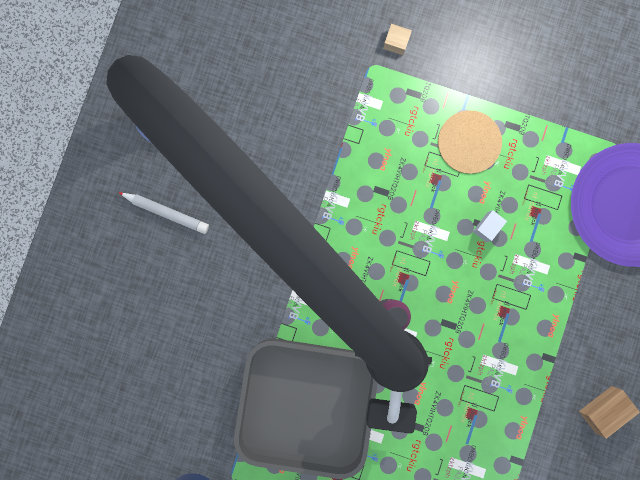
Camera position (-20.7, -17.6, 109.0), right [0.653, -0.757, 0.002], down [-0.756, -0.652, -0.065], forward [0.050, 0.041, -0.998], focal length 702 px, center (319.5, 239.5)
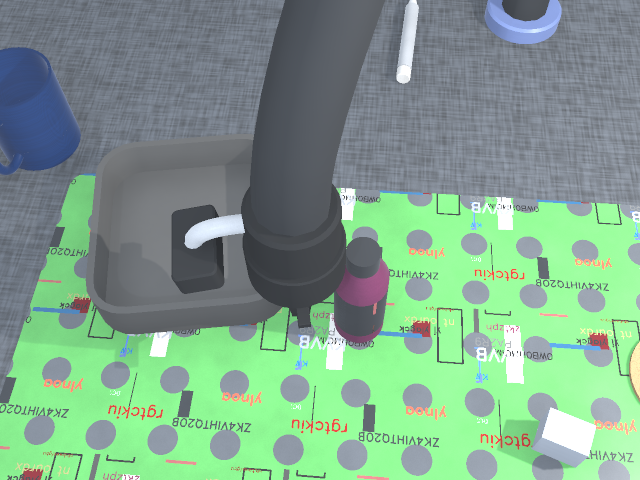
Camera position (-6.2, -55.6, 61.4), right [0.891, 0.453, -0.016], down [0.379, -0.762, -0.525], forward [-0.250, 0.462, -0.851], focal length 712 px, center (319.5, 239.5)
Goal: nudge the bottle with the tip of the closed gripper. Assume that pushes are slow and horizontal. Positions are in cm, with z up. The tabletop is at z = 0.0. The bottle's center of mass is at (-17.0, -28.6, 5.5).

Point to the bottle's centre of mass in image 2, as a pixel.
(360, 293)
